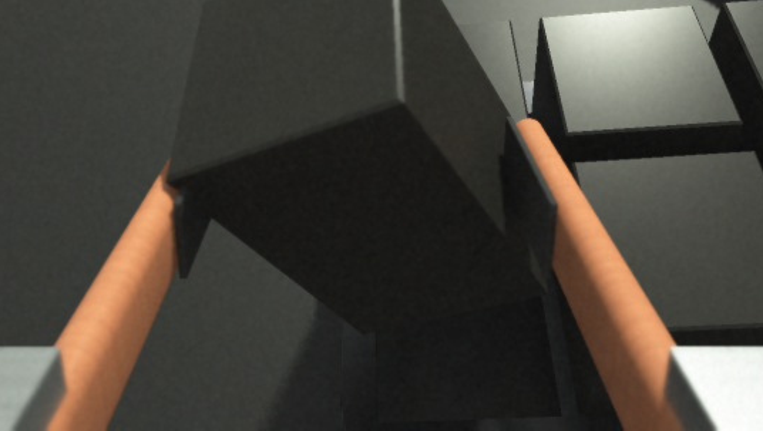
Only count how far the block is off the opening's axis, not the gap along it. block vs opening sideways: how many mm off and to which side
2.5 mm, left
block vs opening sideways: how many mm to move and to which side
2.5 mm, right
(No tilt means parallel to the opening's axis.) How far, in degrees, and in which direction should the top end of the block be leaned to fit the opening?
21° to the right
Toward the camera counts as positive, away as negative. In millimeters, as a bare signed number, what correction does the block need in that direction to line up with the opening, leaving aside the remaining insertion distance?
5.9
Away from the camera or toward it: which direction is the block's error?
Away from the camera.
